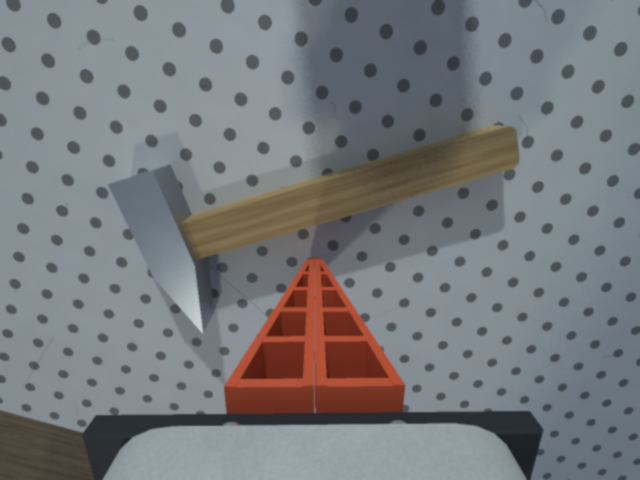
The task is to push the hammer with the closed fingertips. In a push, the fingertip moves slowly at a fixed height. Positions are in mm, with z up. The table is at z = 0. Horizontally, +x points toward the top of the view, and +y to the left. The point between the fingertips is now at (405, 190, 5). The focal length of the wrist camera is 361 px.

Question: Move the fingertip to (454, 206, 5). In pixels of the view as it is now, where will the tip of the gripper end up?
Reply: (277, 170)

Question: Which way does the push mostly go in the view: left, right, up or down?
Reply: up

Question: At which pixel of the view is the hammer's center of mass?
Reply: (189, 233)

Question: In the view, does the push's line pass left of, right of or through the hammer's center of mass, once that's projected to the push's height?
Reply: Right of it

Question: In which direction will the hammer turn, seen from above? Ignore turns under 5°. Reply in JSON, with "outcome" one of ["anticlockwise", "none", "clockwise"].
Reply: {"outcome": "anticlockwise"}

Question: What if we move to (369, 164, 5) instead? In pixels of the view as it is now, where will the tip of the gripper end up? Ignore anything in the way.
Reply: (363, 330)

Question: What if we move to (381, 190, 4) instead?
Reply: (314, 309)
